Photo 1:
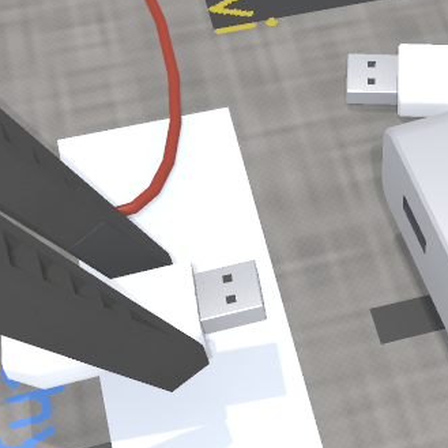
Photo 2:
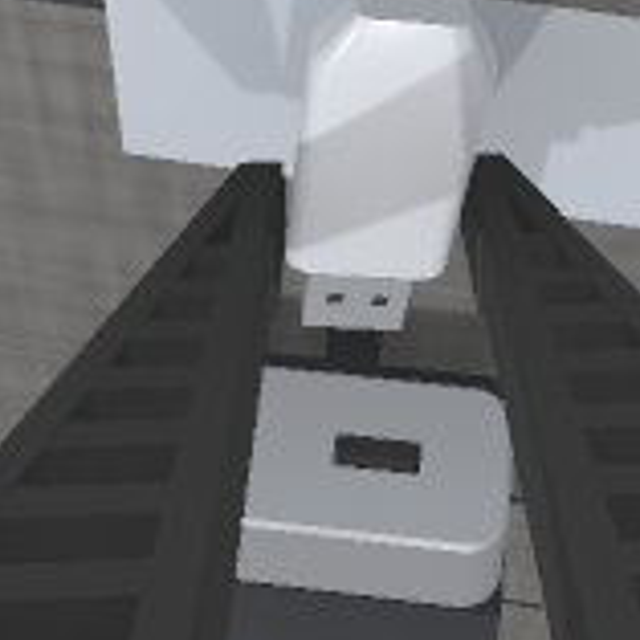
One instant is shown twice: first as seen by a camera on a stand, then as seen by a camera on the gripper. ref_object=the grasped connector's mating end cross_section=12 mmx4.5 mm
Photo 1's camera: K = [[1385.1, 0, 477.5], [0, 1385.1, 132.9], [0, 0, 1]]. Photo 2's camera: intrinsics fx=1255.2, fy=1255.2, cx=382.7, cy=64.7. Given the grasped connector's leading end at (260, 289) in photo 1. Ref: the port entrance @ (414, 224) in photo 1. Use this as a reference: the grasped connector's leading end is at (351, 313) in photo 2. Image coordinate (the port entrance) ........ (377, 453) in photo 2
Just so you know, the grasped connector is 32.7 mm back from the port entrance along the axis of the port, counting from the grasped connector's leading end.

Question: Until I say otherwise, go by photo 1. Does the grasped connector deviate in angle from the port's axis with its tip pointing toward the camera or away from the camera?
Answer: Toward
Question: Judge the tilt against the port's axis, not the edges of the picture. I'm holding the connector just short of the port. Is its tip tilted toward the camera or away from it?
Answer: Toward the camera.
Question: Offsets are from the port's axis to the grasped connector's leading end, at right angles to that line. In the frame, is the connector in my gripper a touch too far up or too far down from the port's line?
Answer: down
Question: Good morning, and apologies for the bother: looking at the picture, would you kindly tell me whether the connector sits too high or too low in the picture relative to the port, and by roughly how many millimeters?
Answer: Too low, by 3.5 mm
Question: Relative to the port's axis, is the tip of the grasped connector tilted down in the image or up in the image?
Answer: Down
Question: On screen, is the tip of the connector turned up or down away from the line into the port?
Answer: down
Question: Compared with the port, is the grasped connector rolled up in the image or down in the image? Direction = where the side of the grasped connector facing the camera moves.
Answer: Up
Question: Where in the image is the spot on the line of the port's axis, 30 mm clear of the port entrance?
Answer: (269, 267)
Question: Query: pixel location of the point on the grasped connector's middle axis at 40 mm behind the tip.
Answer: (50, 339)
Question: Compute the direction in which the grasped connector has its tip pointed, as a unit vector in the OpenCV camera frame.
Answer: [0.97, -0.22, 0.14]
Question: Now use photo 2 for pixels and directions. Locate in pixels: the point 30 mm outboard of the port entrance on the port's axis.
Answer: (374, 340)
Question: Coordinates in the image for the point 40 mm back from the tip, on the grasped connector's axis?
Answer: (401, 70)
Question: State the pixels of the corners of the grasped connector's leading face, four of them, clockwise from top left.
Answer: (302, 296), (399, 301), (401, 331), (301, 326)
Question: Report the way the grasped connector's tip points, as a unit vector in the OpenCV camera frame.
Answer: [-0.14, 0.74, 0.66]
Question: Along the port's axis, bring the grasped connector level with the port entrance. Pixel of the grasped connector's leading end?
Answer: (357, 439)
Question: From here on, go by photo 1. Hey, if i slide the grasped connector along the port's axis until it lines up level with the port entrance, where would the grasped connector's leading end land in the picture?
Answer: (419, 240)
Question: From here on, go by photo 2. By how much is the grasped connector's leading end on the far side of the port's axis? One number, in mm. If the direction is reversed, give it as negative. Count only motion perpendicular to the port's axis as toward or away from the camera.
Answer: 2.3
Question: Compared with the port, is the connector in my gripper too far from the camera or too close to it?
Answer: It's too far from the camera.
